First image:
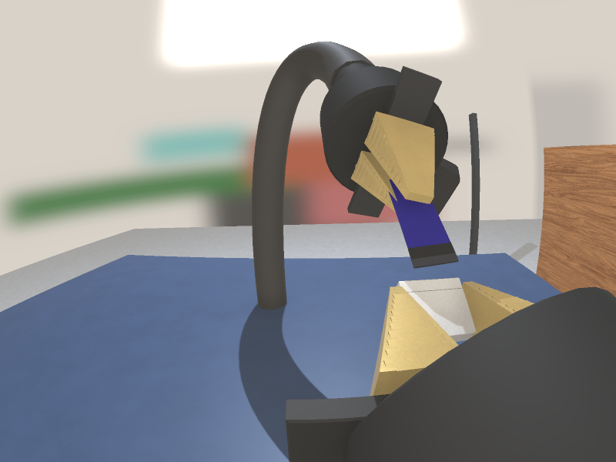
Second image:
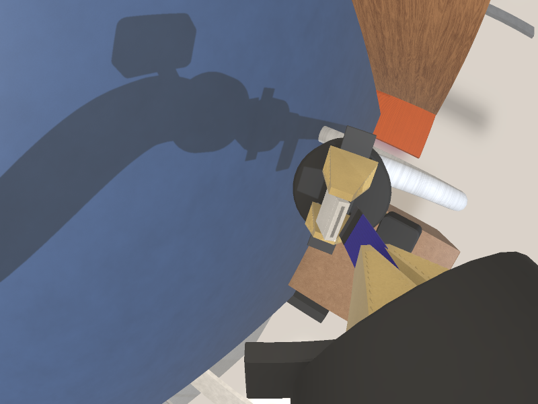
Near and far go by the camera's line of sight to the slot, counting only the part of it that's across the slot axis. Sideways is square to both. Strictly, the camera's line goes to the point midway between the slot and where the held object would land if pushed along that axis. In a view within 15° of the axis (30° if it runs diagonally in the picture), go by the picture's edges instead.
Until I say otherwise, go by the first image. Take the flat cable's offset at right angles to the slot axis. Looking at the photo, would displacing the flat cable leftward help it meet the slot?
Yes

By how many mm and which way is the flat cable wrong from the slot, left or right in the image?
6.0 mm right

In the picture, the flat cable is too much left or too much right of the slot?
Too much right

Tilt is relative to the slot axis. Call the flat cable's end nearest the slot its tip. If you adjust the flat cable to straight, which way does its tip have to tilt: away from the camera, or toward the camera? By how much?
Away from the camera, 2 degrees

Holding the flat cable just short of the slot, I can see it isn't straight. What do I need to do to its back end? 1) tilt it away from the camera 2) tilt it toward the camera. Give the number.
2
